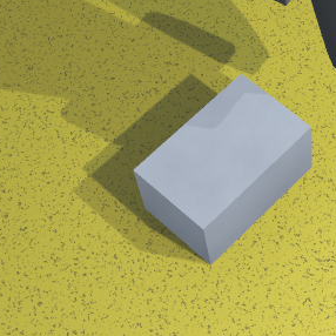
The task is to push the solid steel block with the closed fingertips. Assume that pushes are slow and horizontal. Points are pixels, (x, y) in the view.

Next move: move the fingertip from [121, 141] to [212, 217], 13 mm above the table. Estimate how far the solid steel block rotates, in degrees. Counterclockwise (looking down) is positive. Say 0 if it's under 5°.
44
